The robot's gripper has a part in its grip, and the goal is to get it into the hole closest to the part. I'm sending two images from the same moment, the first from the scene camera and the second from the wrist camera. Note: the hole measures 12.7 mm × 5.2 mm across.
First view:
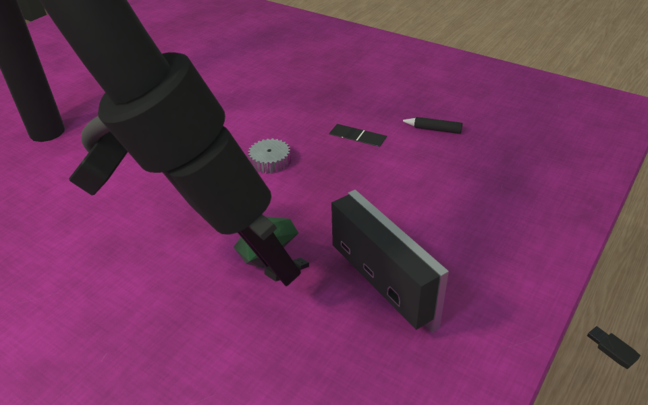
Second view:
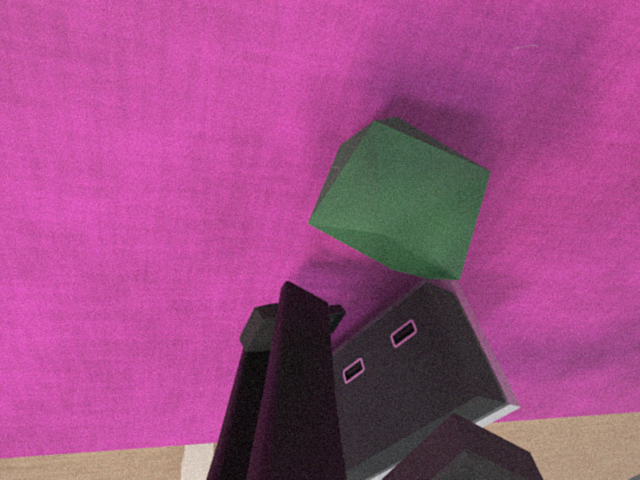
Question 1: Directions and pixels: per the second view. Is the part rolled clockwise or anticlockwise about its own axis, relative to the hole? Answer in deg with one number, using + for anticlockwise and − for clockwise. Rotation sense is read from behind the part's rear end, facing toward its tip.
11
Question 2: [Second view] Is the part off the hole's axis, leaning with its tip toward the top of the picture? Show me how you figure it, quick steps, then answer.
Tip at (336, 319)
30 mm back along its center line: (273, 326)
If it were straight, that would be at (272, 299)
The difference has a component of 25.9 px toward the bottom of the picture
At about 2.91 px/mm, that's 25.9 / 2.91 = 8.9 mm
Its rear end leans asin(8.9 / 30) = 17° that way, so its tip points toward the top of the picture
Final answer: yes
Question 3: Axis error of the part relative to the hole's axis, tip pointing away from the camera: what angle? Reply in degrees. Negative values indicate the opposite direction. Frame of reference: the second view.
7
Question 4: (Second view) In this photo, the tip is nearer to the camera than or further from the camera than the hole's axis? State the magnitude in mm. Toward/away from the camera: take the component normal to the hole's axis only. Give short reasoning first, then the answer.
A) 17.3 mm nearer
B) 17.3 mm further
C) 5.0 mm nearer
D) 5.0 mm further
The second view: tip at (336, 319), hole at (403, 333)
The first view: tip at (304, 262), hole at (345, 247)
Let g be the gap along the axis, d the offset away from the second view's camera, and s the offset downward in the second view
s ≈ 2.4 mm
In the second view it looks 25.7 mm out along the axis: 0.69 g + 0.73 d - 0.01 s = 25.7
In the first view it looks -4.8 mm across the axis (down is positive): 1.0 d + 0.08 s = -4.8
Solving: g = 42.6 mm, d = -5.0 mm
Final answer: C
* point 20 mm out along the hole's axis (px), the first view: (327, 256)
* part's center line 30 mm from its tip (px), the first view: (278, 271)
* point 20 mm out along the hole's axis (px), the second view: (371, 323)
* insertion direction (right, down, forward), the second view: [0.78, 0.33, 0.54]
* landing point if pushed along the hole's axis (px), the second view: (410, 341)
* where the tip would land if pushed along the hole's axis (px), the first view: (344, 242)
